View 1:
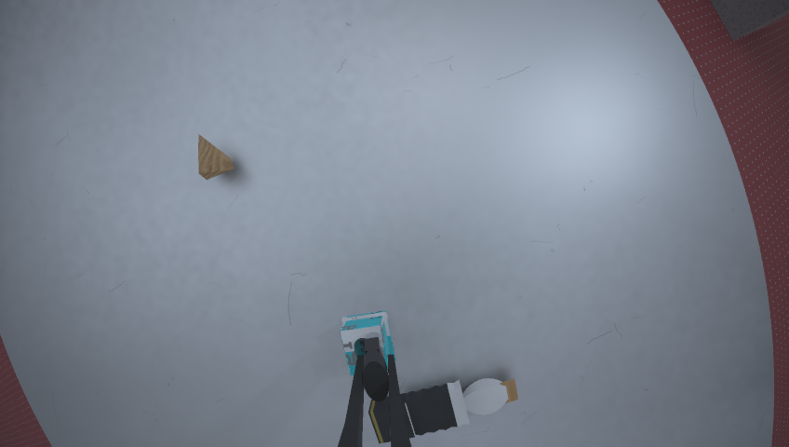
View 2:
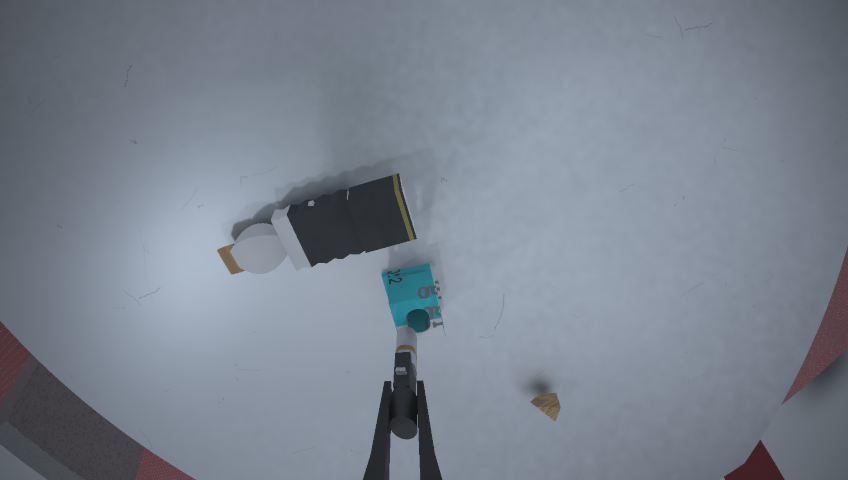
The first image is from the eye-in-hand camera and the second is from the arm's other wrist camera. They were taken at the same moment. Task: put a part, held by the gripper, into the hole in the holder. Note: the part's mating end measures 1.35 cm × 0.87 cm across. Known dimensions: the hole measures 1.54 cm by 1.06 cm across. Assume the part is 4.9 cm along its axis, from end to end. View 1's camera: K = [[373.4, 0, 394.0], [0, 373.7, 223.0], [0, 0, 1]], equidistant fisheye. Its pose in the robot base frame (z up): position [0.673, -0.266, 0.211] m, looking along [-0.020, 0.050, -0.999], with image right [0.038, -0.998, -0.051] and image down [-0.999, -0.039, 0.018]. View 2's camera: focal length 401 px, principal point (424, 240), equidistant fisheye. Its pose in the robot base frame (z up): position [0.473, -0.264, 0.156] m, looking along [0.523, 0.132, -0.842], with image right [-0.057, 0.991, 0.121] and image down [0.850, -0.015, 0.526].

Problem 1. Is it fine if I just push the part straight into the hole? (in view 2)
No. Swing the part's rear end 7° right, pivoting on its leading end. Shift the part 6.1 mm right and 5.2 mm closer to the camera. Then slide it straight in.

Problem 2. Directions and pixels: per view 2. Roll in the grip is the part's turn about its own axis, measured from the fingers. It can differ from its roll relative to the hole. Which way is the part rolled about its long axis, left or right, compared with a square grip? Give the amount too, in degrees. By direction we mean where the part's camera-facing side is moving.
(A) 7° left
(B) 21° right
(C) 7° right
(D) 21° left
A

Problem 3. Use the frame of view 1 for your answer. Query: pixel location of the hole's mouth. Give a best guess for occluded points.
(364, 351)

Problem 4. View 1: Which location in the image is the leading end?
(374, 343)

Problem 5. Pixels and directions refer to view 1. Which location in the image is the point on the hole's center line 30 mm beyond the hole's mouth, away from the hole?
(356, 373)

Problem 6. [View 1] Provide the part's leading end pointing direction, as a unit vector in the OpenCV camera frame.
[-0.07, 0.00, 1.00]

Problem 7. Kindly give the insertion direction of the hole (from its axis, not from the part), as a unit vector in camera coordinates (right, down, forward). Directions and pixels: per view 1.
[0.05, -0.02, 1.00]

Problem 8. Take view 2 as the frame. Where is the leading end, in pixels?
(407, 336)

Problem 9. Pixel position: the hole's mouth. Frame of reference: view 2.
(418, 321)

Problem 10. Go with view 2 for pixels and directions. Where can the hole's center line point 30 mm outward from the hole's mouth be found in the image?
(426, 370)

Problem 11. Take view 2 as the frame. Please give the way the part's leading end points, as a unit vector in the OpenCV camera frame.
[0.00, -0.54, 0.84]

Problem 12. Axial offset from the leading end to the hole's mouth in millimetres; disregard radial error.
3.7 mm

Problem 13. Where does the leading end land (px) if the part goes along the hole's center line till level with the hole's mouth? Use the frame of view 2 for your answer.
(406, 330)

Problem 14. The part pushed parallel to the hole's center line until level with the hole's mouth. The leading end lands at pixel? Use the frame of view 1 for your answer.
(374, 341)

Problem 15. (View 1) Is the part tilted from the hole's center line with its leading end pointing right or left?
Left
